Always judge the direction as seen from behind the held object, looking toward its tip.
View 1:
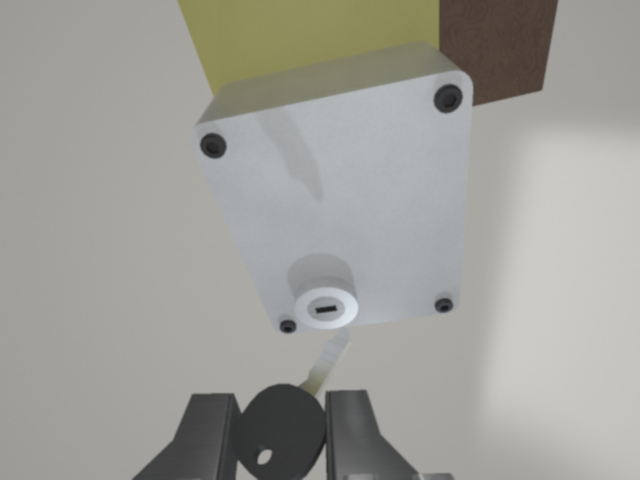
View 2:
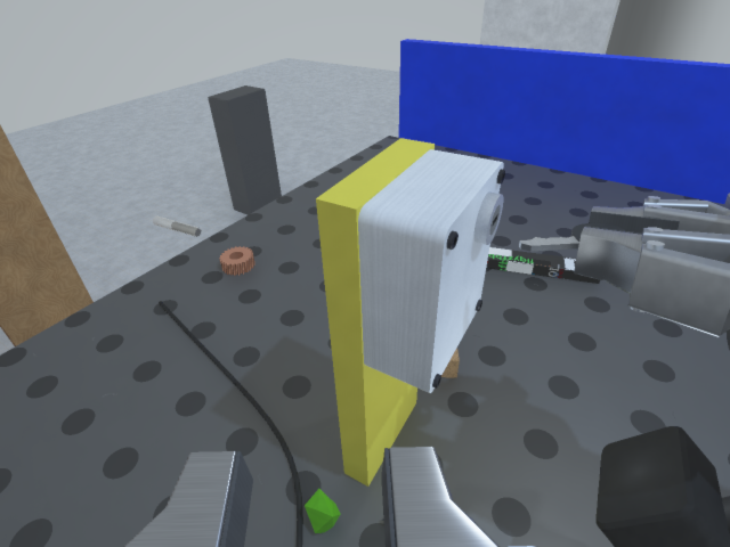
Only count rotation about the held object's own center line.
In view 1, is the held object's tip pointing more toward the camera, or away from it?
Away

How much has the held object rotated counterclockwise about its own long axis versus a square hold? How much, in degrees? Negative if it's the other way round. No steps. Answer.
11
